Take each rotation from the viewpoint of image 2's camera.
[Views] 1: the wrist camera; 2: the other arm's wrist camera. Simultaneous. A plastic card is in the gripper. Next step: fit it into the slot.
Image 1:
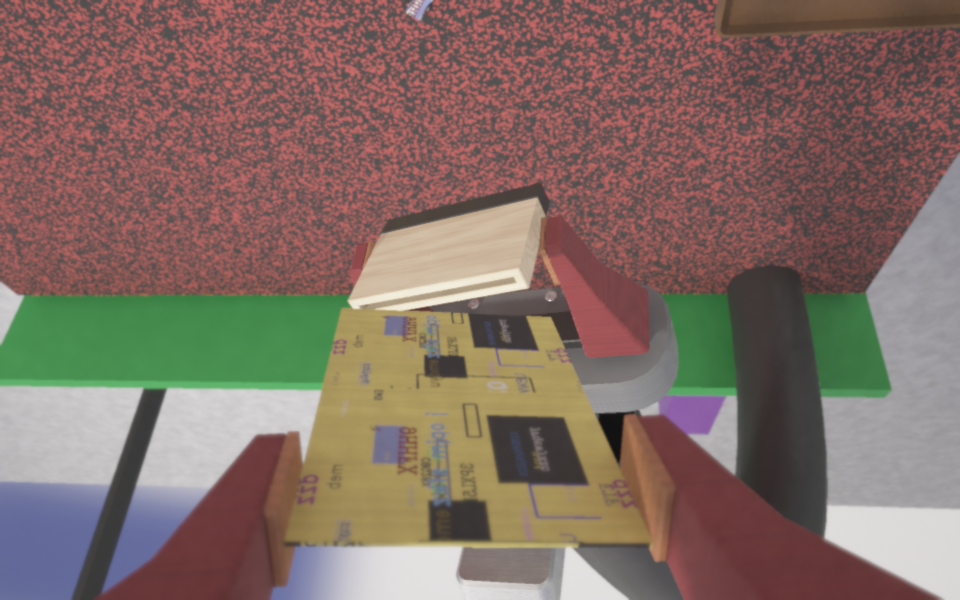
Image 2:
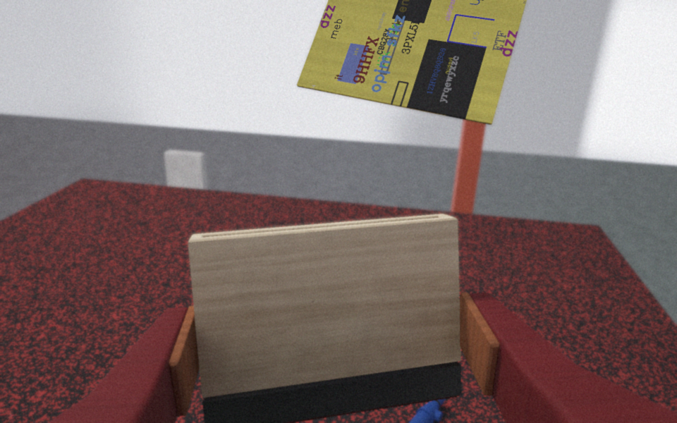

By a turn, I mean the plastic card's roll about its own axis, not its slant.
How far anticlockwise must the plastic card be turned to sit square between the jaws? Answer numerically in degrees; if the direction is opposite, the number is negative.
-5
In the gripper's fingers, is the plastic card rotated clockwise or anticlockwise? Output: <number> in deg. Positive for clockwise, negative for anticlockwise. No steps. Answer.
-5
